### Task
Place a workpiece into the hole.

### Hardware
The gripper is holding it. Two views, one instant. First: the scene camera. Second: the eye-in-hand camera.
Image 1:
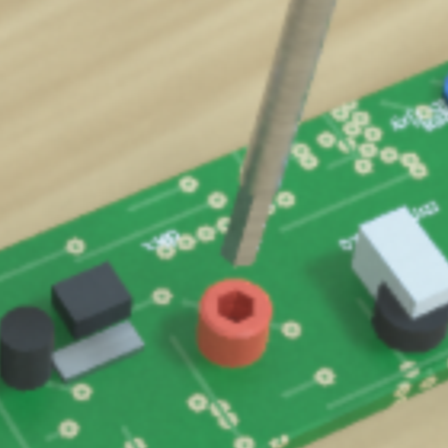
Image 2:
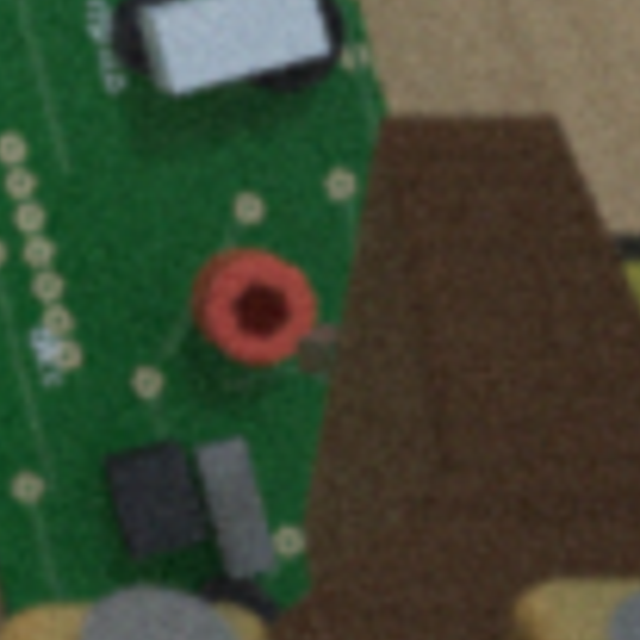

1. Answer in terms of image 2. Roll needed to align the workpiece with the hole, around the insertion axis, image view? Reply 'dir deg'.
ccw 15
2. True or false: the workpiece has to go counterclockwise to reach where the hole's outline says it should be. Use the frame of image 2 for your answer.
True.
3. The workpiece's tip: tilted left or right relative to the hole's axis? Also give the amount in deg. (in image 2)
Unclear from this view: probably between 16 degrees left and 18 degrees right. I'd look again from closer, or from another side.
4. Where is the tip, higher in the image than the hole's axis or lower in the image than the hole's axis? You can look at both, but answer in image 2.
lower
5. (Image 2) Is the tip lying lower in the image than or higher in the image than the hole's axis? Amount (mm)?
1.2 mm lower
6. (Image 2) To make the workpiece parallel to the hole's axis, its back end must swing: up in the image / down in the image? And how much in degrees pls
Hard to tell from this view: probably between 1 degree down and 35 degrees down. I'd look again from closer, or from another side.
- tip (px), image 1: x=238, y=253
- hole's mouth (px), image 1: x=236, y=306
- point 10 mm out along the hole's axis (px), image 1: x=245, y=243
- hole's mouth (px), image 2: x=261, y=311
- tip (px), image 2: x=322, y=354
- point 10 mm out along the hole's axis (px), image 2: x=297, y=333
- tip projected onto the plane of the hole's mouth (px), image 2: x=283, y=329
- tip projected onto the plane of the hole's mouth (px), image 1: x=228, y=320
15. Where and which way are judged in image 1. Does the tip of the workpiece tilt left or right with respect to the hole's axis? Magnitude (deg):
5 degrees left
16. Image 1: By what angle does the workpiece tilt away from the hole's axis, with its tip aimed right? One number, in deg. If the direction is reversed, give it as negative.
-5
